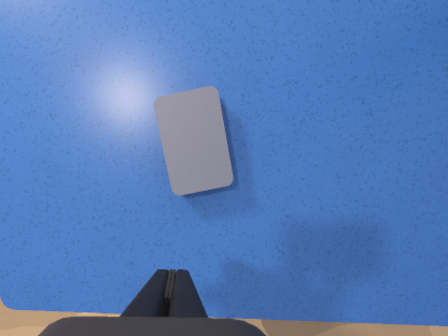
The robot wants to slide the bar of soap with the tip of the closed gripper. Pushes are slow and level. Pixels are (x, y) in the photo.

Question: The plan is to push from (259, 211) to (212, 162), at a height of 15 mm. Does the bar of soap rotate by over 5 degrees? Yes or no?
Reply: No
